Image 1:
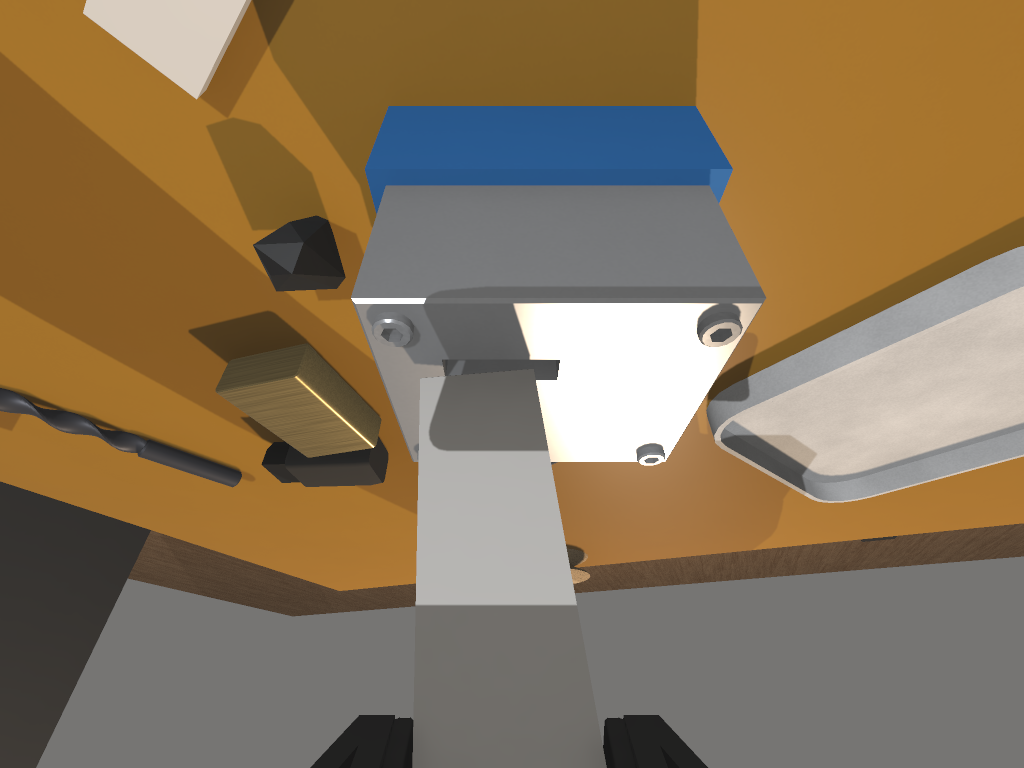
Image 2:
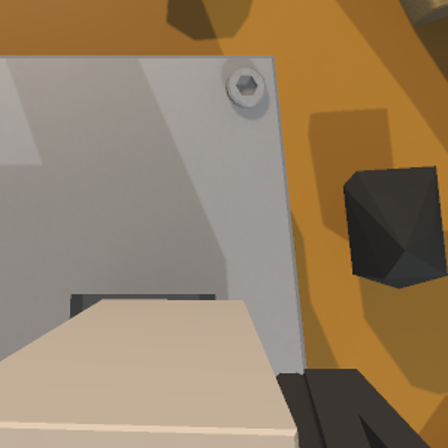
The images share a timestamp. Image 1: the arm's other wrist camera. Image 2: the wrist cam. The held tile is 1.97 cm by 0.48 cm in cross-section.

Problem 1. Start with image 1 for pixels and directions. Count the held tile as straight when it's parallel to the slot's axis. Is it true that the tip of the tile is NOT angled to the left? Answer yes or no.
no

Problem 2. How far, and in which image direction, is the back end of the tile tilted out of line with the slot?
6° to the right

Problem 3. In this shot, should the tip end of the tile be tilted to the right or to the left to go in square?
It should be tilted to the right.

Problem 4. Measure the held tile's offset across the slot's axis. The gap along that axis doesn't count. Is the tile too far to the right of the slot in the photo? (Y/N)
N

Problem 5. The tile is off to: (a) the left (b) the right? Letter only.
a

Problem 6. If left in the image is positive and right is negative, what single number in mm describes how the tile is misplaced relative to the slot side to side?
+4.1 mm
